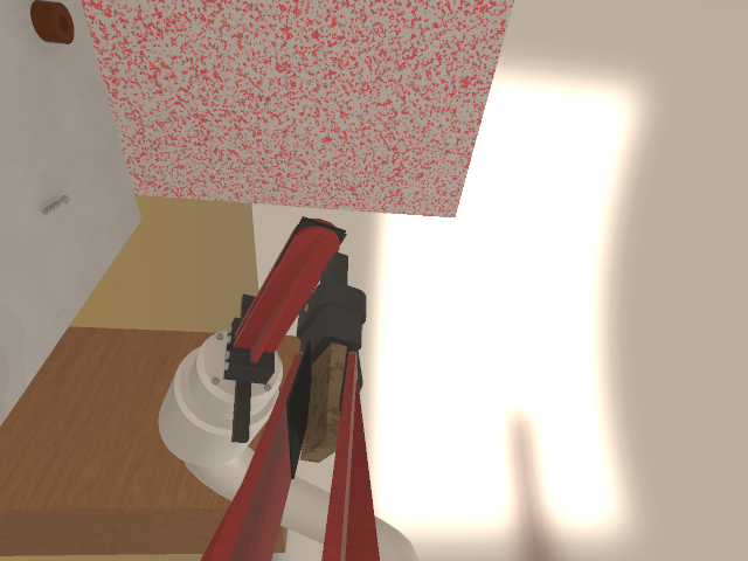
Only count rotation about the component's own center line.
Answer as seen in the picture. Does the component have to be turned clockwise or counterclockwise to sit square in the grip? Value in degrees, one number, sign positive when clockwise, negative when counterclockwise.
-29
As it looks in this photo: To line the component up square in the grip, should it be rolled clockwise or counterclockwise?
Counterclockwise
